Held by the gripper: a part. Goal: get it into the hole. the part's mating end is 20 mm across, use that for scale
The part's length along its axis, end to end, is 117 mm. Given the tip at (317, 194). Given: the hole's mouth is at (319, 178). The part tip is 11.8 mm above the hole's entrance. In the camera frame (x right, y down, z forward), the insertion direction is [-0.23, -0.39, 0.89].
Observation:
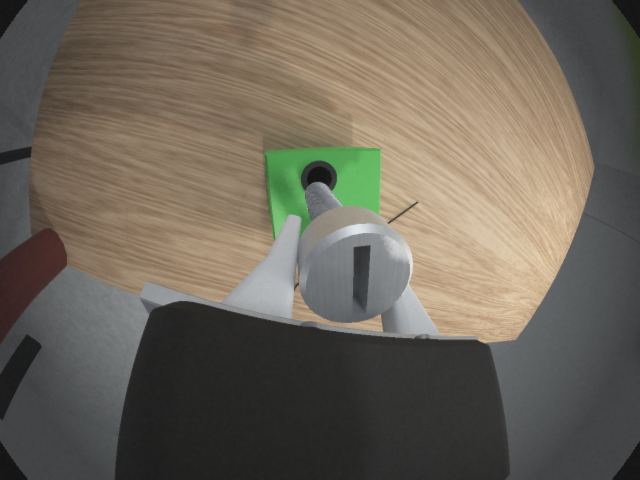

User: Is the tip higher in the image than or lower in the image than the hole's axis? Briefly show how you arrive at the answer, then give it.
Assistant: Tip at (317, 194), hole at (319, 178)
Gap along the axis ≈ 11.8 mm
Pushed straight in, it lands at (314, 191)
Its miss has a component of 12.2 px down in the image
Scale that way ≈ 1.21 px/mm
Offset = 12.2 / 1.21 = 10.1 mm
So: Lower
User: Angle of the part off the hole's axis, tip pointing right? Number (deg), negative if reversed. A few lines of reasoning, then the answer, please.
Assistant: Tip at (317, 194)
50 mm back along its center line: (327, 214)
If it were straight, that would be at (336, 213)
The difference has a component of 8.7 px left
At about 1.71 px/mm, that's 8.7 / 1.71 = 5.1 mm
Its back end leans asin(5.1 / 50) = 6° that way, so its tip points right
So: 6
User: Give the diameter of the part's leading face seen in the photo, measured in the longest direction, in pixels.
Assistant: 24 px
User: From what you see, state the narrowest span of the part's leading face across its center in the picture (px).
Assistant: 23 px
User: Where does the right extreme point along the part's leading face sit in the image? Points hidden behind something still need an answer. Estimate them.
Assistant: (329, 194)
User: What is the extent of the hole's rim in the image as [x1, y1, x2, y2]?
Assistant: [306, 166, 331, 191]
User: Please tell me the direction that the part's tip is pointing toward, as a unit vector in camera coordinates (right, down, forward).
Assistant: [-0.13, -0.41, 0.90]
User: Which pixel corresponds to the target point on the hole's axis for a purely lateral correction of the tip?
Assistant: (323, 181)
